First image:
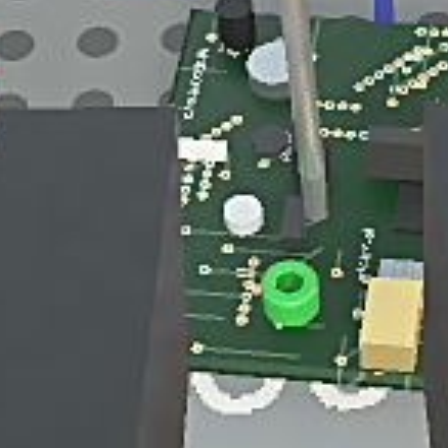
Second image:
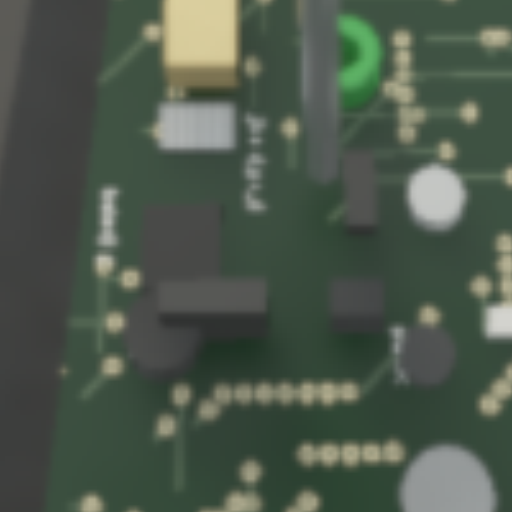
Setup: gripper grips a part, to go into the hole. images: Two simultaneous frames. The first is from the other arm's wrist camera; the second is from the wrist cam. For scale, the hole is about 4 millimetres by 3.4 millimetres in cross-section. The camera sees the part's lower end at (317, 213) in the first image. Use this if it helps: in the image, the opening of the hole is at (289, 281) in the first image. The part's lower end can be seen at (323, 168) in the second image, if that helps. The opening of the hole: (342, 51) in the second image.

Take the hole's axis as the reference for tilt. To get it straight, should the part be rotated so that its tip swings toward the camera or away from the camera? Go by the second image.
Away from the camera
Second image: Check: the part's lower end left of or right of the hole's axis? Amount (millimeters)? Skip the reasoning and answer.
1.9 mm left
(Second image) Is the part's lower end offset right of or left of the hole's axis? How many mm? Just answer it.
1.9 mm left
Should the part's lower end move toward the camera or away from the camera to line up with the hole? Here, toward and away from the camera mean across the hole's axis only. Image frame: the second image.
away
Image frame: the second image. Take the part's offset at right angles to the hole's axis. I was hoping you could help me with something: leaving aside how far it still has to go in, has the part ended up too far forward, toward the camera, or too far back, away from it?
forward
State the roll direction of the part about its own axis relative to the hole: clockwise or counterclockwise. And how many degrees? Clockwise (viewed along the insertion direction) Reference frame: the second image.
Hard to tell from this view: probably between 23° clockwise and 12° counterclockwise. I'd look again from closer, or from another side.
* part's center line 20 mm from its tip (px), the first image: (307, 123)
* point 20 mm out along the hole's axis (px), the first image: (277, 187)
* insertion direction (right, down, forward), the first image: [0.07, 0.63, 0.77]
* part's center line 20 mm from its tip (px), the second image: (321, 72)
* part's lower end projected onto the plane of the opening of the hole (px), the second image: (323, 168)
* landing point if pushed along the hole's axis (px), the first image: (317, 214)
